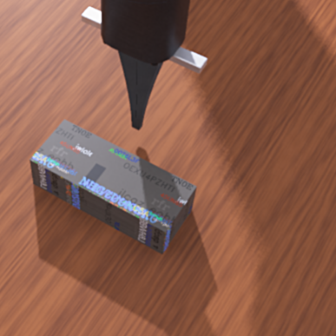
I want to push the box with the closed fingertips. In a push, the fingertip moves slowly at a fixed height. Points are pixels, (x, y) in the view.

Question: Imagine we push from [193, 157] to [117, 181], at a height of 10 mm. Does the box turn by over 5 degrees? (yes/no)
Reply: no
